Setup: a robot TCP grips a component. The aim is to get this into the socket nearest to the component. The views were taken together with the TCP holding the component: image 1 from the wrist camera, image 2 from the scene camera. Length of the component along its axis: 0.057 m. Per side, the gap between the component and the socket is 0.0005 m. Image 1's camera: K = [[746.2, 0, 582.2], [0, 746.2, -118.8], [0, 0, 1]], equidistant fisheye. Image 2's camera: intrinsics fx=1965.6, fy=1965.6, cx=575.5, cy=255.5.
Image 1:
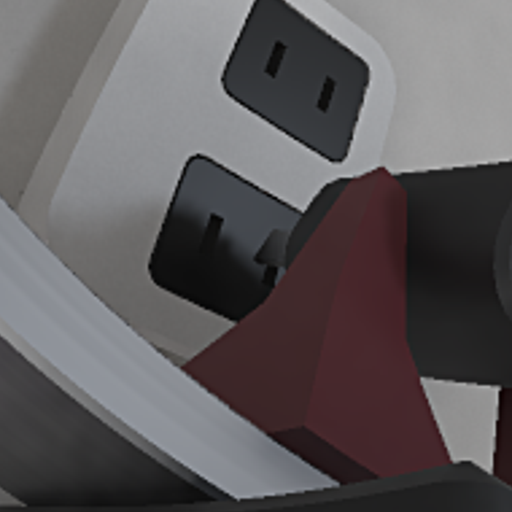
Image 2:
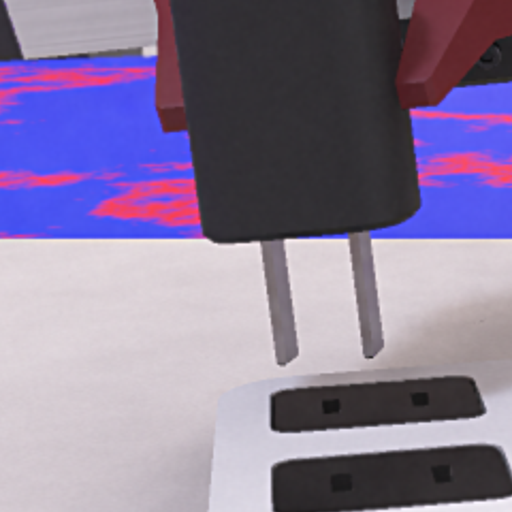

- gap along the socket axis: 6.7 mm
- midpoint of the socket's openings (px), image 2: (376, 402)
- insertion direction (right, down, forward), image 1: [-0.81, 0.39, 0.44]
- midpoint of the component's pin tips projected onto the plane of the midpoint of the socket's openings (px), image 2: (334, 403)

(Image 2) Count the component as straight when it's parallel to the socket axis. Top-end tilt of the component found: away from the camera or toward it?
The top end is tilted 3° away from the camera.

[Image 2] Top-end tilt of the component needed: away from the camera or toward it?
The top end needs tilting 3° toward the camera.
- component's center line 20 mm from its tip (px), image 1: (371, 277)

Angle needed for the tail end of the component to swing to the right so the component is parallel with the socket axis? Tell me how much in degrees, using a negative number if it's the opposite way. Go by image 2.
4

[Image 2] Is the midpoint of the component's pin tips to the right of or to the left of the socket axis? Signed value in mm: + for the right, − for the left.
-5.9
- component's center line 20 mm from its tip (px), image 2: (313, 219)

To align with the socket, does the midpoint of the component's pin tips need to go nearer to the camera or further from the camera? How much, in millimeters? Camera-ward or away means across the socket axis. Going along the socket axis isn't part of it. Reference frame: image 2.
1.2 mm nearer
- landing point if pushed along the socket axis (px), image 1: (268, 272)
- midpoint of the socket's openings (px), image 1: (242, 251)

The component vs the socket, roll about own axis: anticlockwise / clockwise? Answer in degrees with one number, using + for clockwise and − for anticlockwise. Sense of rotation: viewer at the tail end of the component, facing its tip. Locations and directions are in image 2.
17
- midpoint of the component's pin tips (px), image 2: (331, 358)
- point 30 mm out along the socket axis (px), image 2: (363, 195)
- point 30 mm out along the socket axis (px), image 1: (351, 242)
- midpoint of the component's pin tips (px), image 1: (290, 271)

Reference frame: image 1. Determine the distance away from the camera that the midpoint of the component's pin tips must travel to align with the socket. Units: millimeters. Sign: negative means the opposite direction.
-4.7
